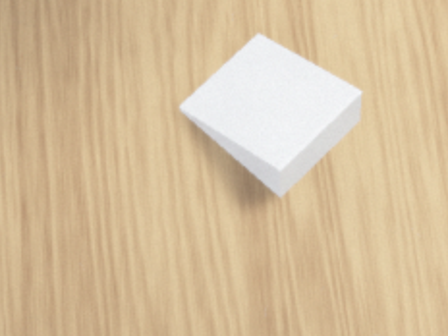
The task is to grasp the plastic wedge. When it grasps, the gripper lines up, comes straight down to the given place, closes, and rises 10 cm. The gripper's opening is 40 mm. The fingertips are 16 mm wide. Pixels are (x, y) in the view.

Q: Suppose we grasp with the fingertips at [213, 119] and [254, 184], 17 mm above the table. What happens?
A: It slips out of the fingers as they lift.
